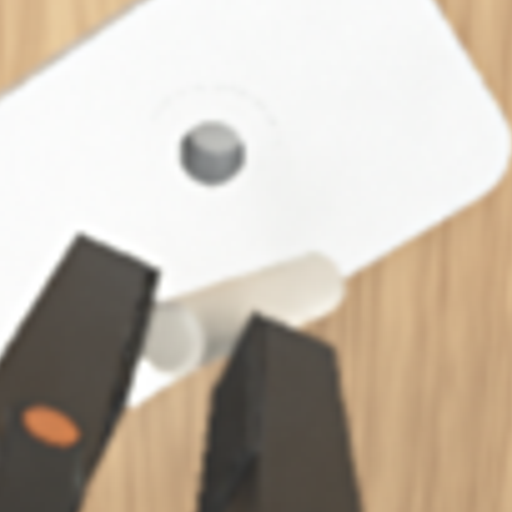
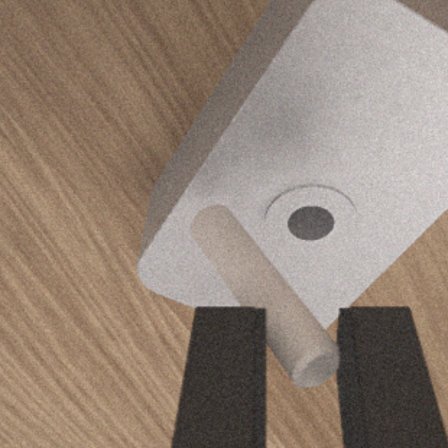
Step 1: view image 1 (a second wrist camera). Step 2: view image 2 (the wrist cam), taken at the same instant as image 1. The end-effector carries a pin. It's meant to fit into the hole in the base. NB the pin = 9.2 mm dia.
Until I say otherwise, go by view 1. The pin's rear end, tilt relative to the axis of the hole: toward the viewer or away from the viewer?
toward
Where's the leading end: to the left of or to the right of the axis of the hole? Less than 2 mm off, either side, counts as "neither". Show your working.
Leading end at (317, 281), hole at (211, 153)
Gap along the axis ≈ 8.8 mm
Pushed straight in, it lands at (315, 262)
Its miss has a component of 106.6 px to the right
Scale that way ≈ 6.68 px/mm
Offset = 106.6 / 6.68 = 16.0 mm
Answer: right
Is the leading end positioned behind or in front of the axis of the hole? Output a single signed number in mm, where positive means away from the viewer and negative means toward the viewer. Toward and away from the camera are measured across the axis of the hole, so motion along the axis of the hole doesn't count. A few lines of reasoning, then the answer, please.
View 1: leading end at (317, 281), hole at (211, 153)
View 2: leading end at (209, 221), hole at (311, 223)
Let g be the gap along the axis, d the offset away from view 1's camera, and s the offset to the right in view 1
s ≈ 16.0 mm
In view 1 it looks 15.5 mm out along the axis: 0.25 g + 0.95 d - 0.16 s = 15.5
In view 2 it looks -2.0 mm out along the axis: 0.66 g - 0.71 d + 0.24 s = -2.0
Solving: g = 9.0 mm, d = 16.6 mm
Answer: 16.6
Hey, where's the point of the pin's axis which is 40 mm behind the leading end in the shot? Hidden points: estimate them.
(180, 334)
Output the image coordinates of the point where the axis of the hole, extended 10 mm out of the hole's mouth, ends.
(208, 171)
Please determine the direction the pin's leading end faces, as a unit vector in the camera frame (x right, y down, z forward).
[0.42, -0.20, 0.88]
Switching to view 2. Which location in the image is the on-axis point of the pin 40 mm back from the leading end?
(308, 354)
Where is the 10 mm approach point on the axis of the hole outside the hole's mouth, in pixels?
(313, 255)
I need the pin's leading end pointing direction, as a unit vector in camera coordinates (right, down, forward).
[-0.46, -0.54, 0.71]
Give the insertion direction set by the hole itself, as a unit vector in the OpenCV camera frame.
[0.01, -0.65, 0.76]
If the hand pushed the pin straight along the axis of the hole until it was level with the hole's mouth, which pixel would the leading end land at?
(212, 194)
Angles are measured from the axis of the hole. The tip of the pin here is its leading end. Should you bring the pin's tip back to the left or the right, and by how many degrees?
The right, 27°
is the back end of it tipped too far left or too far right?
right
